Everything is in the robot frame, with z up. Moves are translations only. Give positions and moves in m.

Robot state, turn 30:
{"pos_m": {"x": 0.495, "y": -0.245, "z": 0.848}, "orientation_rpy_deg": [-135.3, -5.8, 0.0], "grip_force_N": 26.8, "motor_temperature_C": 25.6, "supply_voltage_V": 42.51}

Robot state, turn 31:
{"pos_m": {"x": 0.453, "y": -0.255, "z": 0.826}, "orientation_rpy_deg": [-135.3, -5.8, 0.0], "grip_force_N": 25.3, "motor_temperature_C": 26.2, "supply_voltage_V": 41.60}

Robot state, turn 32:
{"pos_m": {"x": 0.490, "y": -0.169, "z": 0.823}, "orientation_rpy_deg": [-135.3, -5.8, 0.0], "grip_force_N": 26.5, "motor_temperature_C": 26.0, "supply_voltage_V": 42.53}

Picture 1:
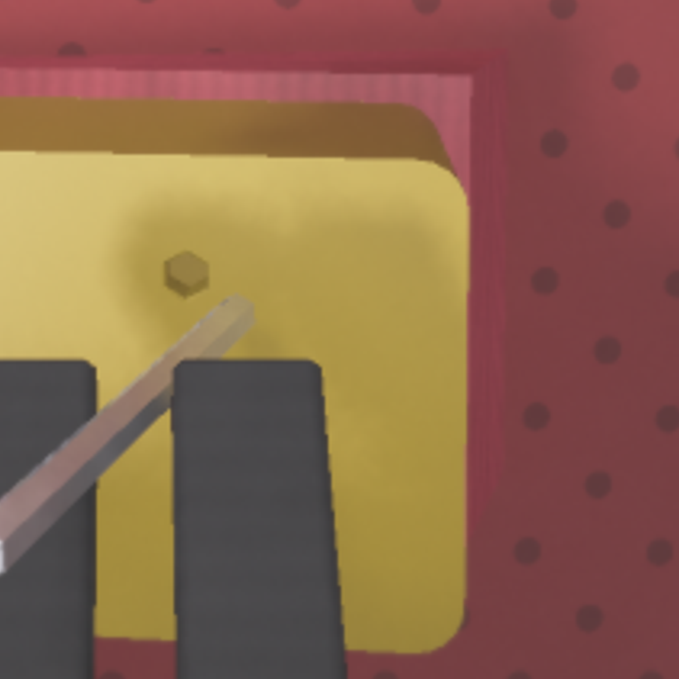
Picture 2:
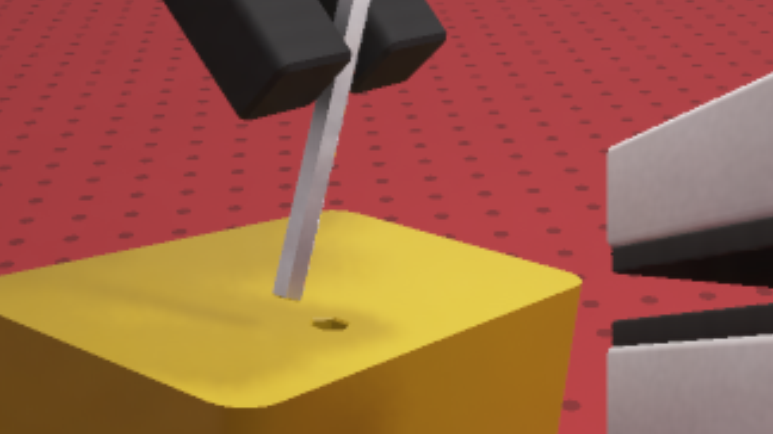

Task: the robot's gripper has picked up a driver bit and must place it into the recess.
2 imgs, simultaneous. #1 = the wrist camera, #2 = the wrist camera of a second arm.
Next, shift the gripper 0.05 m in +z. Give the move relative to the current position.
{"x": 0.000, "y": 0.000, "z": 0.050}
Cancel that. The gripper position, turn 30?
{"x": 0.495, "y": -0.245, "z": 0.848}
